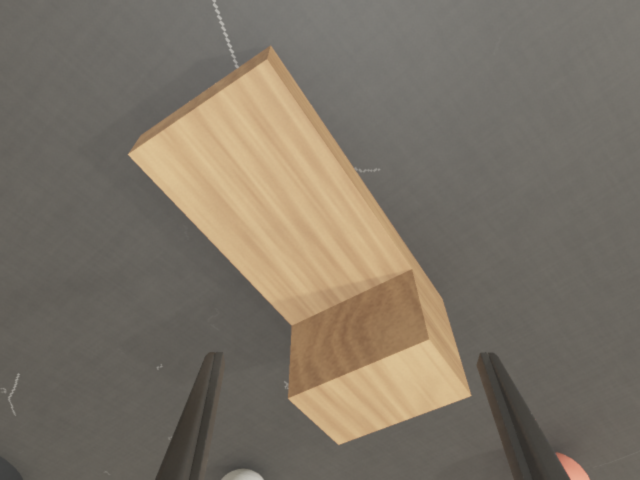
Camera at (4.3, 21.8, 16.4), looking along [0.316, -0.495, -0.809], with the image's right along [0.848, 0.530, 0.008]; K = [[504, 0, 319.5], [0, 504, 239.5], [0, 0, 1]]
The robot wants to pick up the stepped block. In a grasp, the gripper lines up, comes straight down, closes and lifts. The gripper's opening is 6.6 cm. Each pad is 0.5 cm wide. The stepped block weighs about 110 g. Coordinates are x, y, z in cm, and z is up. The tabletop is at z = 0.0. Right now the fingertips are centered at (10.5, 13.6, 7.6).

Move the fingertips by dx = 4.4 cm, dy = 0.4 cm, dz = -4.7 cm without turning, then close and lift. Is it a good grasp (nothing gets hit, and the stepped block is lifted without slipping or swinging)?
No

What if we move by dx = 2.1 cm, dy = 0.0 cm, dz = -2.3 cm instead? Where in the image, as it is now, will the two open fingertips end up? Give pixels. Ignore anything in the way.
(297, 323) and (508, 323)

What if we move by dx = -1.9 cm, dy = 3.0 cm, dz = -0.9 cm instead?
(212, 226) and (494, 228)
